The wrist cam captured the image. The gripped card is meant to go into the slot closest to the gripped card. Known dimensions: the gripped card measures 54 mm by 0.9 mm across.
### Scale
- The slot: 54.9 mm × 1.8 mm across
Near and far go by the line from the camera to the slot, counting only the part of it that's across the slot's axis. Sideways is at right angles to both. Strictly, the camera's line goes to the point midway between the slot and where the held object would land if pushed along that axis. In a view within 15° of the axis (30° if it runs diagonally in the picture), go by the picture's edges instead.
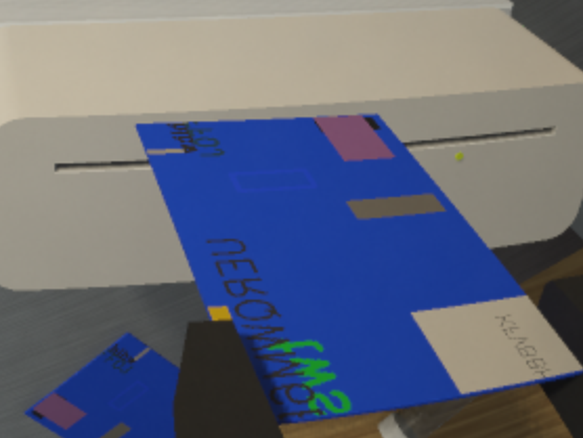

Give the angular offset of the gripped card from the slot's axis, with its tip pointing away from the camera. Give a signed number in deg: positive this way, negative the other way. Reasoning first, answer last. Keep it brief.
If it were straight, the gripped card would be seen about 33° from end-on
It's seen about 34° from end-on
Its rear end leans 34 - 33 = 1° away from the camera, so its tip points towards the camera
=> -1
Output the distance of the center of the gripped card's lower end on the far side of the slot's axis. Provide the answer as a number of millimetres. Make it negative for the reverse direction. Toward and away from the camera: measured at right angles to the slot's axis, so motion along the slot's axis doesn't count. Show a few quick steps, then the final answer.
Tip at [261, 120], slot at [181, 162]
Gap along the axis ≈ 6.5 mm
Pushed straight in, it lands at [252, 107]
Its miss has a component of 15.0 px towards the camera
Scale that way ≈ 3.89 px/mm
Offset = 15.0 / 3.89 = 3.9 mm
=> -3.9
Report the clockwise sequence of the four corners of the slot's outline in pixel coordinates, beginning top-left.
[58, 164], [298, 151], [297, 158], [57, 172]
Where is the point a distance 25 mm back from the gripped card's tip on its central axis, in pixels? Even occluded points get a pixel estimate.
[299, 182]
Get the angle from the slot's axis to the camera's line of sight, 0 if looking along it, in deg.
33
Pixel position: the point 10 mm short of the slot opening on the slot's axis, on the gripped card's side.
[191, 186]
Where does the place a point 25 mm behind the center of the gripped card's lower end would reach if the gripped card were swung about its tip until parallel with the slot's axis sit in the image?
[298, 181]
